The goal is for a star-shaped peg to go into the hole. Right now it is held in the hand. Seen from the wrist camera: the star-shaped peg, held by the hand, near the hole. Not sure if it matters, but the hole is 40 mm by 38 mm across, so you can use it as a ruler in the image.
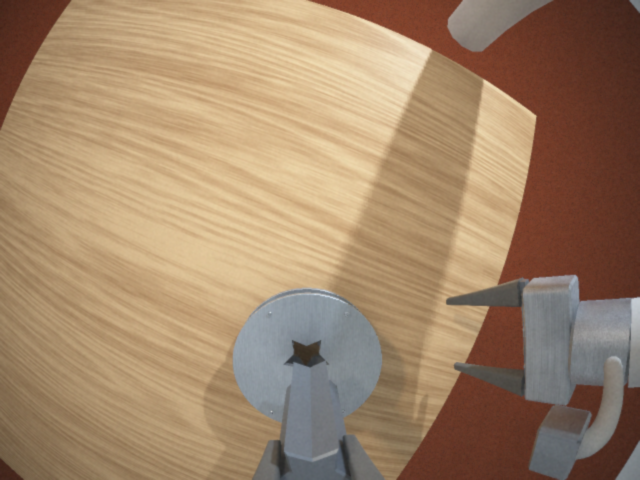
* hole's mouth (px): (306, 358)
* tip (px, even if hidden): (311, 379)
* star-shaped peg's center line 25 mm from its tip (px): (311, 395)
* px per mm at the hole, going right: 1.2
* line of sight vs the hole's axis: 24°
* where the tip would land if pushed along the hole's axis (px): (309, 365)
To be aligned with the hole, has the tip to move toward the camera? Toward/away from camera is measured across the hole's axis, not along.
yes
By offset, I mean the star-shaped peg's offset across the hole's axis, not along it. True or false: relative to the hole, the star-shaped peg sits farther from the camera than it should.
True
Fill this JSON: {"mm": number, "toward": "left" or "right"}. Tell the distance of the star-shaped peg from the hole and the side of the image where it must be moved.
{"mm": 2, "toward": "left"}
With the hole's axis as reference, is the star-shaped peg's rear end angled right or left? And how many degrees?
2° left
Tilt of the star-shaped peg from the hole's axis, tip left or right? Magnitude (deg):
2° right
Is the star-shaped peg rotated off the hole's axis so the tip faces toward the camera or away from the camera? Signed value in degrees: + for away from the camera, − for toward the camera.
+1
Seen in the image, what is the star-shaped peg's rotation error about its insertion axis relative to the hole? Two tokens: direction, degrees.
anticlockwise 4
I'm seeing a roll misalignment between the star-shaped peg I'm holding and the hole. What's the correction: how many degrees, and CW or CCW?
4° CW
